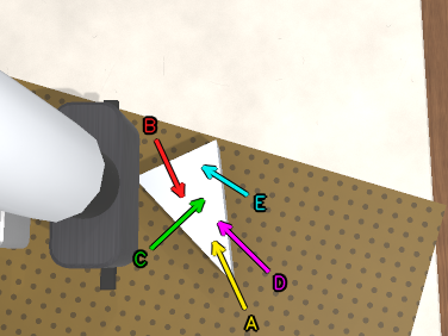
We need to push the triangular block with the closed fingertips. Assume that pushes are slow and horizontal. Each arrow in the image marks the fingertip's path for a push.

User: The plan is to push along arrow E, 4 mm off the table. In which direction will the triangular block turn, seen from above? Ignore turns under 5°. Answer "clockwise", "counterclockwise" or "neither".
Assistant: counterclockwise
